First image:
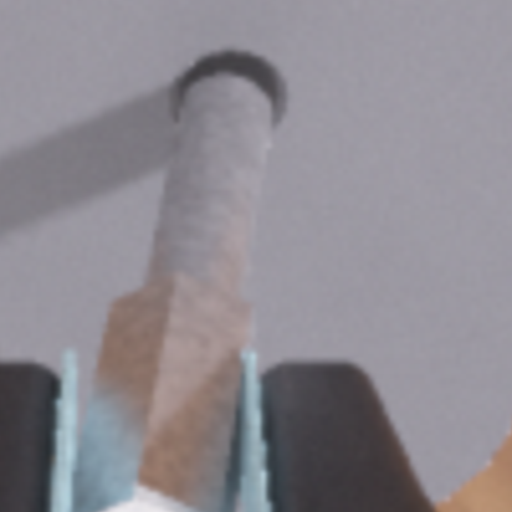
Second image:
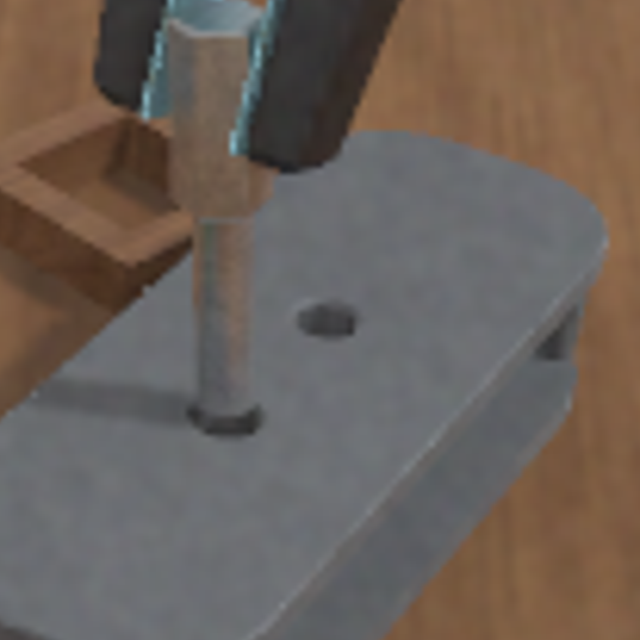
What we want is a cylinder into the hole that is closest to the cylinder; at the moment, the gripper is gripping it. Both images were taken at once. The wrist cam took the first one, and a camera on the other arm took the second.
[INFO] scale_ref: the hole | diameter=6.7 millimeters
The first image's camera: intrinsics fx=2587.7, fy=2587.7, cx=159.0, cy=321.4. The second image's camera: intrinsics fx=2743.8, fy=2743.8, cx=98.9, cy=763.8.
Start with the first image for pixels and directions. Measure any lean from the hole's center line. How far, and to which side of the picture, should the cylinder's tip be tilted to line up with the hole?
7.9° to the left
